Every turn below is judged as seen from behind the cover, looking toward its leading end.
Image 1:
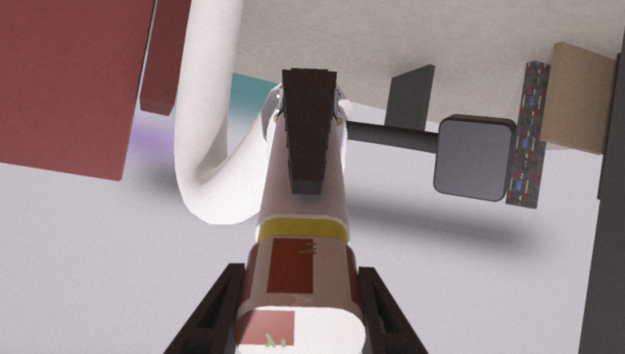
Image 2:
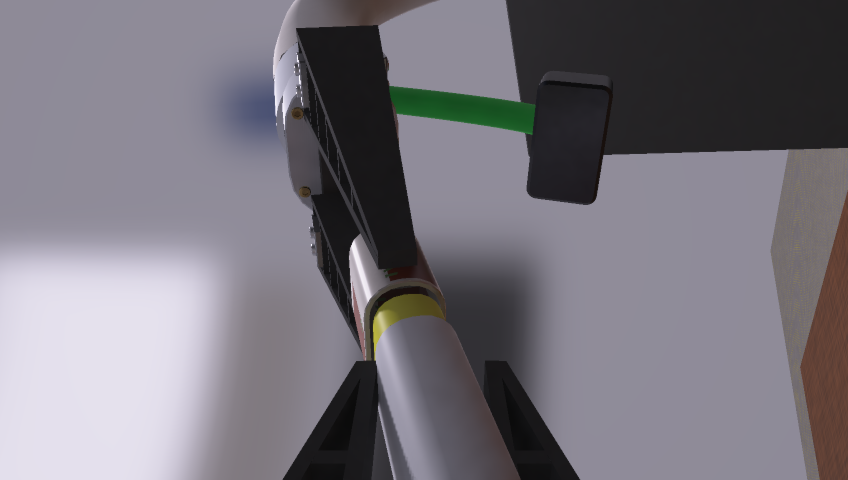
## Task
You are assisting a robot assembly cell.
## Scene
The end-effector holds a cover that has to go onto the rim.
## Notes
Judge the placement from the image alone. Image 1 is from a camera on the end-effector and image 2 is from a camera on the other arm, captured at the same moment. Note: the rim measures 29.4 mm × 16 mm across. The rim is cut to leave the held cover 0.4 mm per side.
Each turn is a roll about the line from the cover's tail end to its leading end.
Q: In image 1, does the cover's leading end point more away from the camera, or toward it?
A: away
